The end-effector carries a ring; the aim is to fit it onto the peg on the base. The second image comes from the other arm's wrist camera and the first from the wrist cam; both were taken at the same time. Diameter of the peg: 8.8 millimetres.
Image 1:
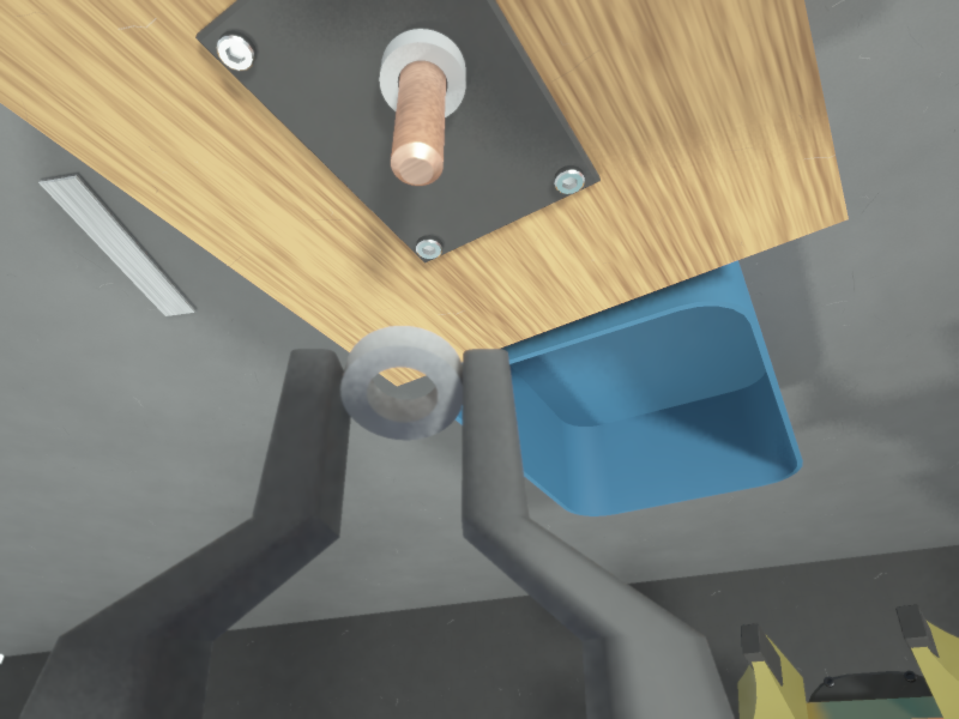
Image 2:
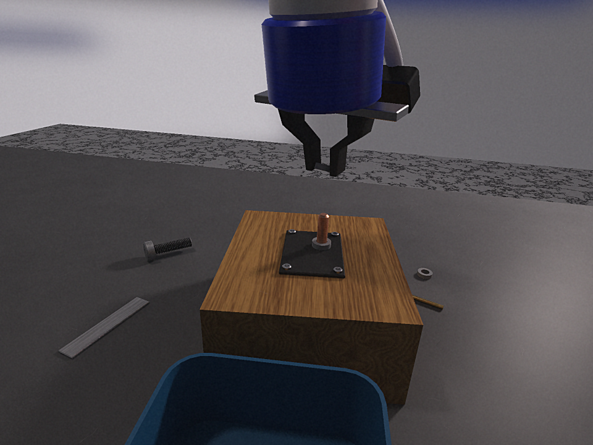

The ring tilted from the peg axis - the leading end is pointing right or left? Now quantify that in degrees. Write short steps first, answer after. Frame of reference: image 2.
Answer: Leading end at (324, 170)
10 mm back along its center line: (327, 158)
If it were straight, that would be at (325, 158)
The difference has a component of 2.2 px right
At about 1.3 px/mm, that's 2.2 / 1.3 = 1.7 mm
Its back end leans asin(1.7 / 10) = 10° that way, so its leading end points left
So: 10° left
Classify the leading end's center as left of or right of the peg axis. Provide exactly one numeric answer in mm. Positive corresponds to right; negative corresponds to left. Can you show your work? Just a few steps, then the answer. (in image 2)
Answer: Leading end at (324, 170), peg at (323, 214)
Gap along the axis ≈ 38.1 mm
Pushed straight on, it lands at (321, 215)
Its miss has a component of 2.4 px left
Scale that way ≈ 1.22 px/mm
Offset = 2.4 / 1.22 = 2.0 mm
So: -2.0
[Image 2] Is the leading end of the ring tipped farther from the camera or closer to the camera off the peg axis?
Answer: Closer
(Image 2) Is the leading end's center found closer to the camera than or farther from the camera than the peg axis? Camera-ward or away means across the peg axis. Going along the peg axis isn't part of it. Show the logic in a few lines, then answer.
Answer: Image 2: leading end at (324, 170), peg at (323, 214)
Image 1: leading end at (405, 373), peg at (416, 171)
Let g be the gap along the axis, d the offset away from image 2's camera, and s the offset to the right in image 2
s ≈ -2.0 mm
In image 2 it looks 33.6 mm out along the axis: 0.92 g + 0.4 d = 33.6
In image 1 it looks 26.9 mm out along the axis: 0.63 g - 0.61 d - 0.48 s = 26.9
Solving: g = 38.0 mm, d = -3.3 mm
So: Closer
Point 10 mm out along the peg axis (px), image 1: (413, 212)
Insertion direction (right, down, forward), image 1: [0.00, -0.83, 0.56]
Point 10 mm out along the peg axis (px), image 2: (324, 203)
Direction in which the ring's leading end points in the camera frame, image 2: [-0.23, 0.96, 0.17]
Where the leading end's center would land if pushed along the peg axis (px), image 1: (417, 189)
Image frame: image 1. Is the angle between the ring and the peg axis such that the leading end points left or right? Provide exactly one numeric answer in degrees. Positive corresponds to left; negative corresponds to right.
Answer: -2
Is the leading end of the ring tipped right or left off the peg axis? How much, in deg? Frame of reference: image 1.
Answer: 2° right
